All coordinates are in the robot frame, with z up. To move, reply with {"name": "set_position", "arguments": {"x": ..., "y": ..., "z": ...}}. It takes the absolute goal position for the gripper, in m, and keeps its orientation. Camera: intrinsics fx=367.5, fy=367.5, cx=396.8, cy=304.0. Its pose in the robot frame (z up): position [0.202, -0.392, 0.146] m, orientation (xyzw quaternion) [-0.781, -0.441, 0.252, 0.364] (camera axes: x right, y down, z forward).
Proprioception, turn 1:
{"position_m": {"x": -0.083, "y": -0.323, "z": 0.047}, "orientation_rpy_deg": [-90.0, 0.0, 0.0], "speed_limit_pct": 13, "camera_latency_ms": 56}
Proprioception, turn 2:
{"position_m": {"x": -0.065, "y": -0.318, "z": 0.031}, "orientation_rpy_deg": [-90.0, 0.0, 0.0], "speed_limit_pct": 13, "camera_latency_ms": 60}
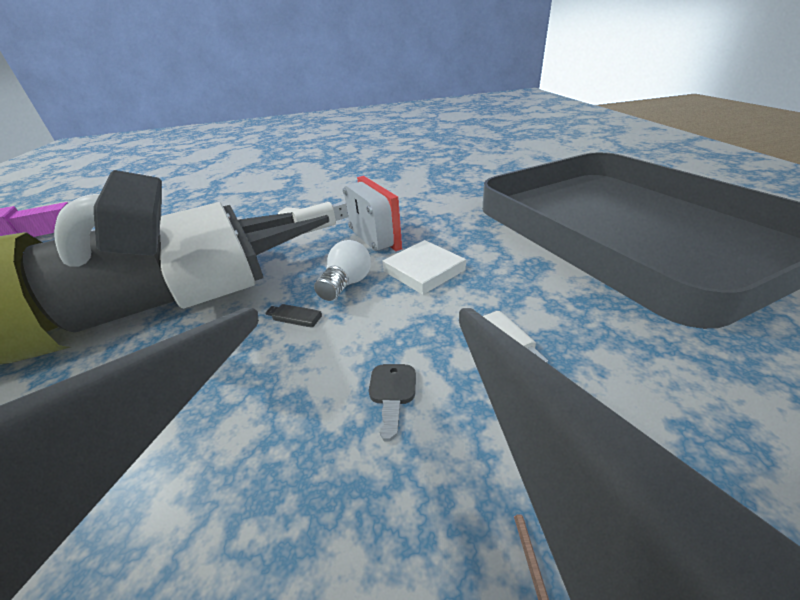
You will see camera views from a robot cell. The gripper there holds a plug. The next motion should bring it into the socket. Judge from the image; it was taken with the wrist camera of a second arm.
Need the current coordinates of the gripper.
{"x": -0.065, "y": -0.318, "z": 0.031}
